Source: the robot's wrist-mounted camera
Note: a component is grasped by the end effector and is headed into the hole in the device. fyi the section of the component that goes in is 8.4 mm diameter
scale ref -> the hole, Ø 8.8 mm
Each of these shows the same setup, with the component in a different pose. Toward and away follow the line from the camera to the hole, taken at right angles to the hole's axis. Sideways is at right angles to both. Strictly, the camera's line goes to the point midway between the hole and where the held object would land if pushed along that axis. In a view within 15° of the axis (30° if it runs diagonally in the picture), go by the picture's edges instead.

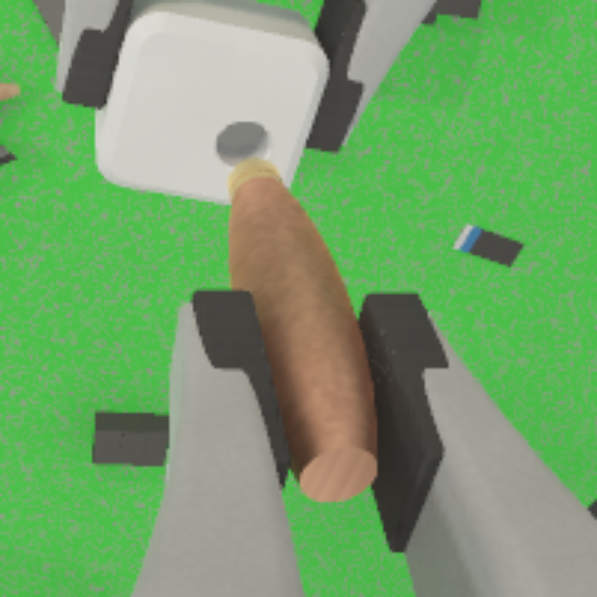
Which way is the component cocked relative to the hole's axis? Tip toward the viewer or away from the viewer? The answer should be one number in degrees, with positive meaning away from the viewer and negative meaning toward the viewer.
1

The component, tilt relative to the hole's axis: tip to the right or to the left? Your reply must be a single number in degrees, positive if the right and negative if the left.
-1
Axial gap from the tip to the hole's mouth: 10 mm

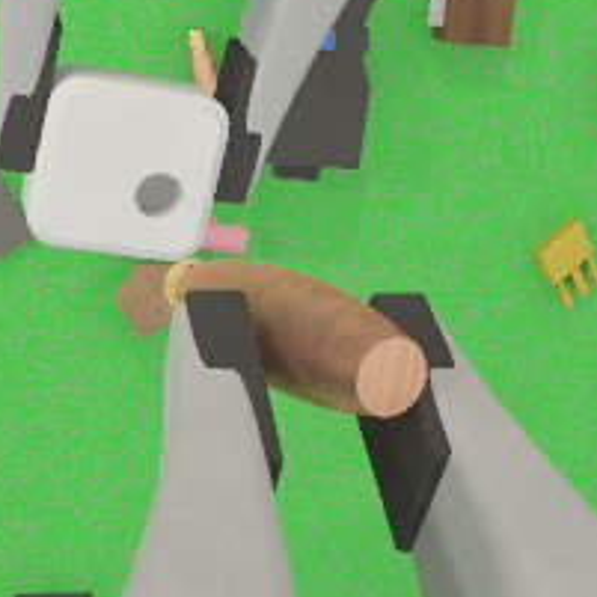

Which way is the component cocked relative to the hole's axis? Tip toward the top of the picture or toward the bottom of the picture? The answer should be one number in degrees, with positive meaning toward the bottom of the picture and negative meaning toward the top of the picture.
13

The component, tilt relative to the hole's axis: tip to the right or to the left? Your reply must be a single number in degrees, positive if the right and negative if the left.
-6
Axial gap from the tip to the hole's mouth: 28 mm

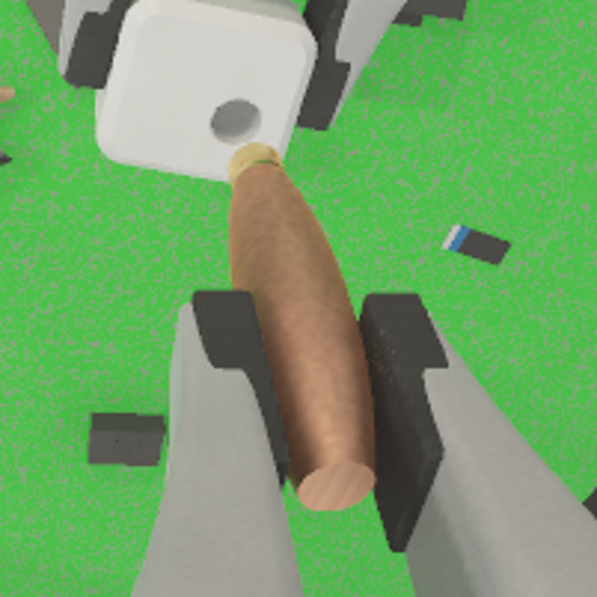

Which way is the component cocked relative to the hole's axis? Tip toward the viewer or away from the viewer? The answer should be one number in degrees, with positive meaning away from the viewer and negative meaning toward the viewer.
-4

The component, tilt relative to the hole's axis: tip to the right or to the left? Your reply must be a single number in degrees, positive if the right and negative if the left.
1
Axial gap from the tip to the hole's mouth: 20 mm

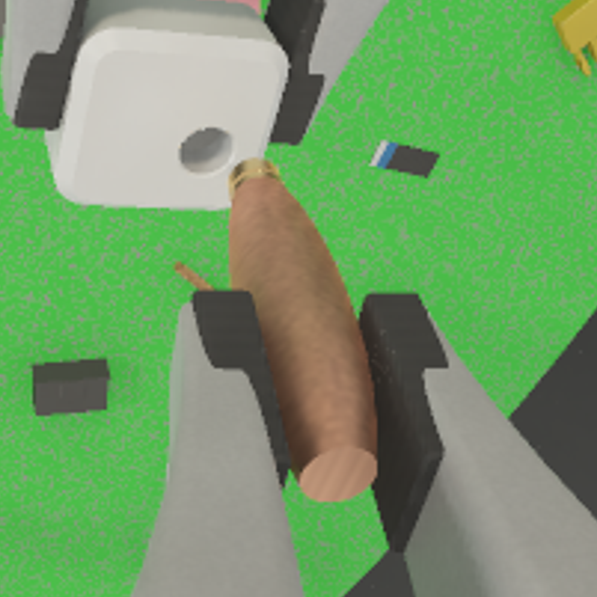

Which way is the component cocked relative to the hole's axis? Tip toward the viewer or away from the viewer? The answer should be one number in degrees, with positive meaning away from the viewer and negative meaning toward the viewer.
9

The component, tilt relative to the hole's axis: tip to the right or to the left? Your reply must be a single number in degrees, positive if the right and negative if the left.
5
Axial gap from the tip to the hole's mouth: 6 mm

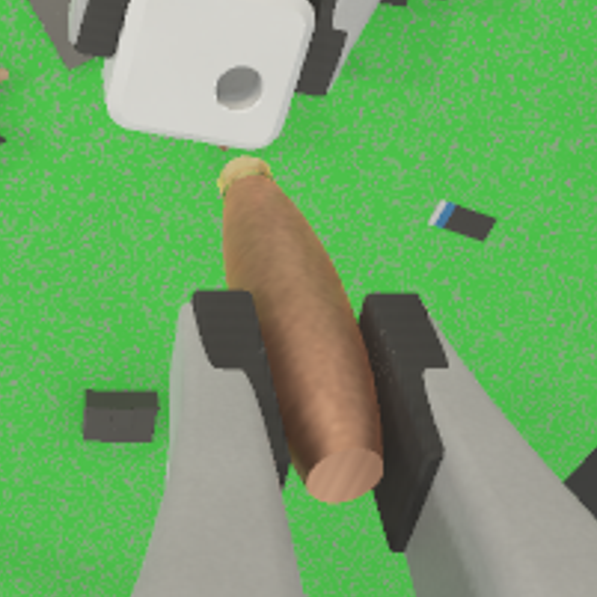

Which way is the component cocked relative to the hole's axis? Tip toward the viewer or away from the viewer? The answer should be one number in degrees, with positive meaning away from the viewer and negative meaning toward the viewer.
0

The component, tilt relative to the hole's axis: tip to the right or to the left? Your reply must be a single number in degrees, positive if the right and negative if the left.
-1
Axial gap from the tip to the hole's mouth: 30 mm

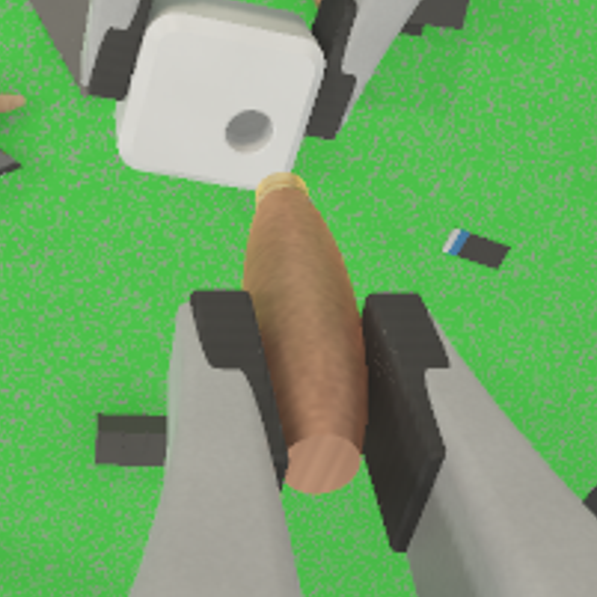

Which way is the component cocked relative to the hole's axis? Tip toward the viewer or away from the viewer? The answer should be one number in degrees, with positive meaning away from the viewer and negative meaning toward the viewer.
6

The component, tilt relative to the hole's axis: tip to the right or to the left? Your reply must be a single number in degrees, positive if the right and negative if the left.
4
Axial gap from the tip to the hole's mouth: 28 mm

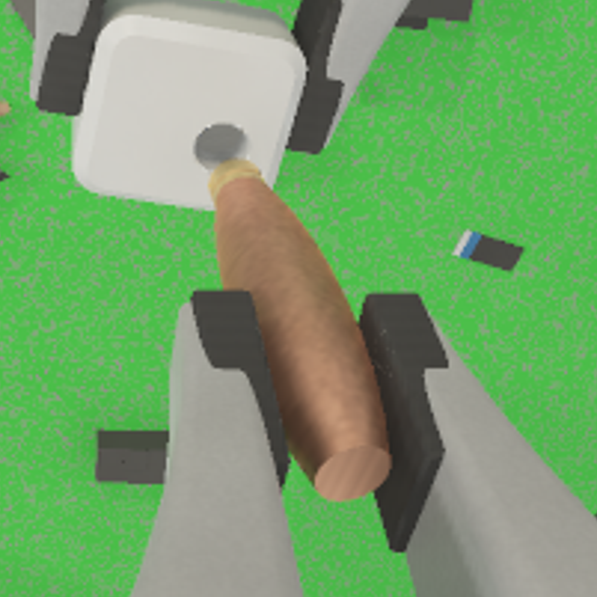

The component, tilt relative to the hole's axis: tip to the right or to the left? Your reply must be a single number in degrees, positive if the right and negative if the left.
-4
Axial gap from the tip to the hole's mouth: 7 mm
